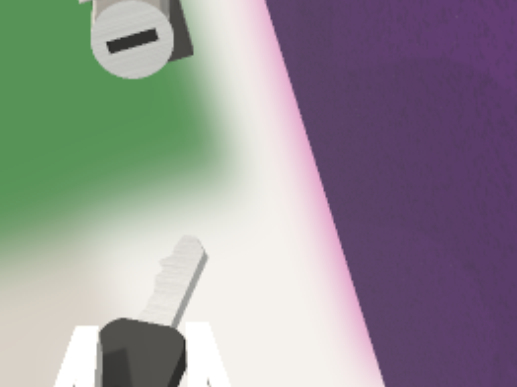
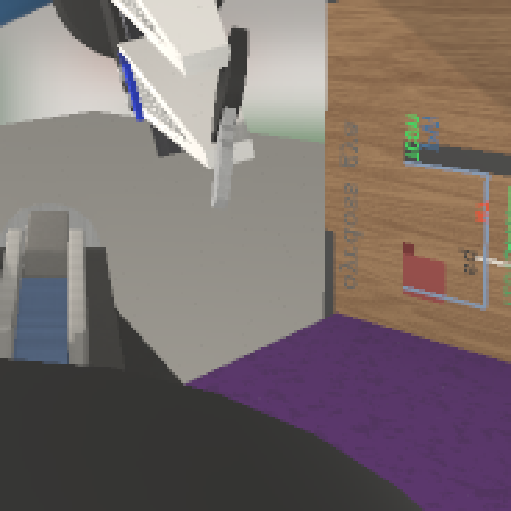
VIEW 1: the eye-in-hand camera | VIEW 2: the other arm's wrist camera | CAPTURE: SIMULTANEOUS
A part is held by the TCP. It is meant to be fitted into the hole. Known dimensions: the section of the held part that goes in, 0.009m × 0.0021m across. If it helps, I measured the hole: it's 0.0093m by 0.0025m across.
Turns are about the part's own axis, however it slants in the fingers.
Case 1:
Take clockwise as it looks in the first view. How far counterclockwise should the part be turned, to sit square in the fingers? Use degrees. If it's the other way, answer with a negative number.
-26
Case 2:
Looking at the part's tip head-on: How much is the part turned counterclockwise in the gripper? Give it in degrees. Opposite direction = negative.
-26
